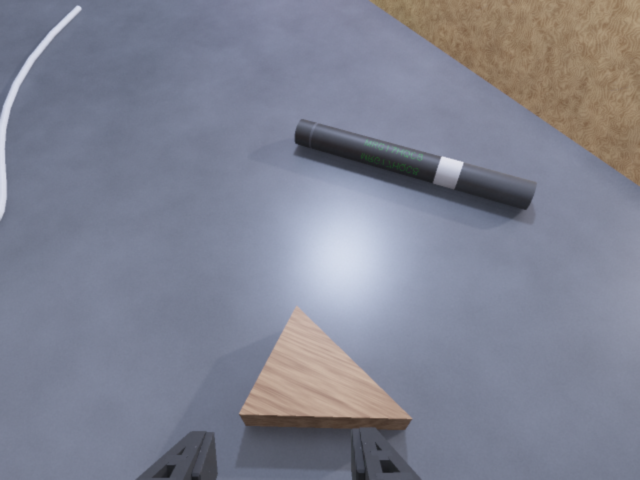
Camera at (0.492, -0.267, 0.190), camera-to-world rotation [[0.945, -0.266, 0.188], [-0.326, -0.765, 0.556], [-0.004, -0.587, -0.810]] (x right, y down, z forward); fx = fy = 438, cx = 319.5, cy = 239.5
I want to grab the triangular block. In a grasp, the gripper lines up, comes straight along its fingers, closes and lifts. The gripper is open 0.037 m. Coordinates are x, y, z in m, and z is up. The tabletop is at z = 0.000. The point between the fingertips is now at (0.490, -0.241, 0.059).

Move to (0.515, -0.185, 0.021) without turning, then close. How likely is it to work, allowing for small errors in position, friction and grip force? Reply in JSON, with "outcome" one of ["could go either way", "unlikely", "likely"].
{"outcome": "unlikely"}
